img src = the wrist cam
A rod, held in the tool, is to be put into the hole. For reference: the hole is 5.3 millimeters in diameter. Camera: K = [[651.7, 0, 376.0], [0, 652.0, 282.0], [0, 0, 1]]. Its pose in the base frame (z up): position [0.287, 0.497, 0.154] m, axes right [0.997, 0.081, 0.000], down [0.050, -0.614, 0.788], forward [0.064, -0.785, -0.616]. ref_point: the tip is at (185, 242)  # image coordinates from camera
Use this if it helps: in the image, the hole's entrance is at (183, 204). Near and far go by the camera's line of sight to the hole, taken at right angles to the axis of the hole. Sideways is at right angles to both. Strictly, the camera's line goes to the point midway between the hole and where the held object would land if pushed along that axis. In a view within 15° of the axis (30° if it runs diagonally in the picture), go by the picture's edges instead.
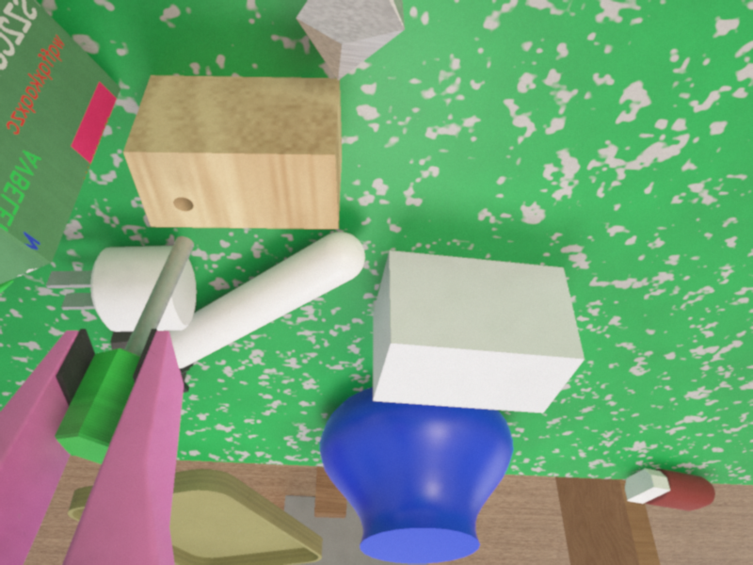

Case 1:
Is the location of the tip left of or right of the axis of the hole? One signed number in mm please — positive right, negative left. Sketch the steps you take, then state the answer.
Tip at (185, 242), hole at (183, 204)
Gap along the axis ≈ 12.6 mm
Pushed straight in, it lands at (193, 207)
Its miss has a component of 10.5 px right
Scale that way ≈ 3.95 px/mm
Offset = 10.5 / 3.95 = 2.7 mm
=> 2.7
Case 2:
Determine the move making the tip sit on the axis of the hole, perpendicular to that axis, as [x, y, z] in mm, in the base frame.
[-2.5, 0.9, 0.0]
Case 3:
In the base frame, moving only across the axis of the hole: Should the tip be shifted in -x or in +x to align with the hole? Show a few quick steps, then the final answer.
Move right ≈ -2.7 mm, along [0.95, -0.30, 0.00]
Move away from the camera ≈ -0.1 mm, along [-0.30, -0.95, 0.00]
x: -2.7 × 0.95 + -0.1 × -0.3 = -2.5 mm
=> -x
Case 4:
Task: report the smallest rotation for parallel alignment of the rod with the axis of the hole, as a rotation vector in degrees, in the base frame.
[-1, 9, 0]
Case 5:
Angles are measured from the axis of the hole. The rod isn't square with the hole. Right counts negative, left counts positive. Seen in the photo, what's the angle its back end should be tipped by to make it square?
-9°
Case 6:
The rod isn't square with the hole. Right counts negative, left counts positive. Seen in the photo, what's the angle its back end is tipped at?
9°
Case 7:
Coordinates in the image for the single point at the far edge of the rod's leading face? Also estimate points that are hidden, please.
(183, 247)
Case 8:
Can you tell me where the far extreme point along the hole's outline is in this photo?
(181, 210)
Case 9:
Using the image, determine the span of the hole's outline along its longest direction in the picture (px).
21
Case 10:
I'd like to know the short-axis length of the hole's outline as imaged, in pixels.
13
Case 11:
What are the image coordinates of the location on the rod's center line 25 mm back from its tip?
(148, 322)
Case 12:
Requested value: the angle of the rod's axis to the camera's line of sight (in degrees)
54
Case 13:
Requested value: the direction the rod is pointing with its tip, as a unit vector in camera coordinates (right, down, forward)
[0.16, -0.78, 0.61]
